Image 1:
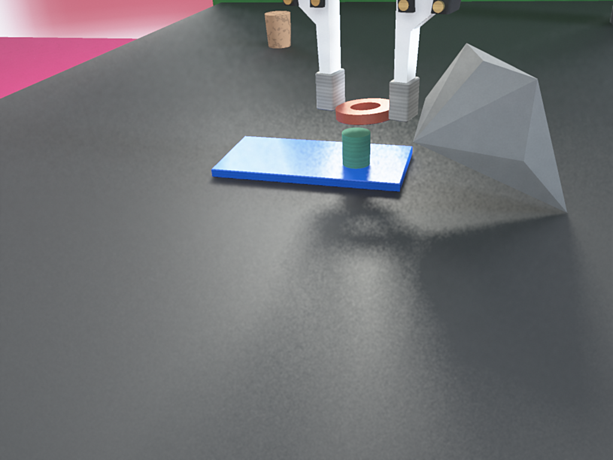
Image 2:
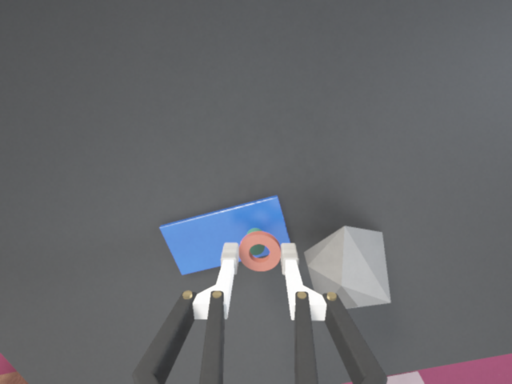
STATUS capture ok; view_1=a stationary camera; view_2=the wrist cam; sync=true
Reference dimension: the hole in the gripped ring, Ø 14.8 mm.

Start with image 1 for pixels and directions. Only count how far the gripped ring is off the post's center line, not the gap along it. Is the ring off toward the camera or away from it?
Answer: away
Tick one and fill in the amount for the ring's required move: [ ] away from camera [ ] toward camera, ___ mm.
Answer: Toward camera, 1.3 mm
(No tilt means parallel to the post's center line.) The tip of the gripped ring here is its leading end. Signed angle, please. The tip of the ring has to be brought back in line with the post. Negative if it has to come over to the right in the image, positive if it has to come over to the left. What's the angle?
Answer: 3.4°
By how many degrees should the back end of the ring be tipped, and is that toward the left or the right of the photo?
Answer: 3.4°, toward the right.
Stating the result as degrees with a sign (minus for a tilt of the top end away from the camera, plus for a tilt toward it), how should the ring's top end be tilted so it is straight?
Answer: +3.4°
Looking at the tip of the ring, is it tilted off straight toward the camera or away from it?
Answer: Toward
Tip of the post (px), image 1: (356, 132)
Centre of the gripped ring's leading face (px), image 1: (366, 116)
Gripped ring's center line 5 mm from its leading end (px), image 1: (365, 106)
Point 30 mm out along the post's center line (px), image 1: (355, 71)
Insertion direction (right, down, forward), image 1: [0.04, 0.87, 0.49]
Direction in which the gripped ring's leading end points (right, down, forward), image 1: [0.10, 0.89, 0.44]
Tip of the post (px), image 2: (255, 247)
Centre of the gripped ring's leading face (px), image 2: (260, 249)
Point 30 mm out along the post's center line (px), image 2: (254, 274)
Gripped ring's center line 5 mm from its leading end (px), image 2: (259, 253)
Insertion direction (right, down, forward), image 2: [0.02, -0.37, 0.93]
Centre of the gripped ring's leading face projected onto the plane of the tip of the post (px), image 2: (260, 243)
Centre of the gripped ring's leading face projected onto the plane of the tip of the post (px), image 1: (365, 131)
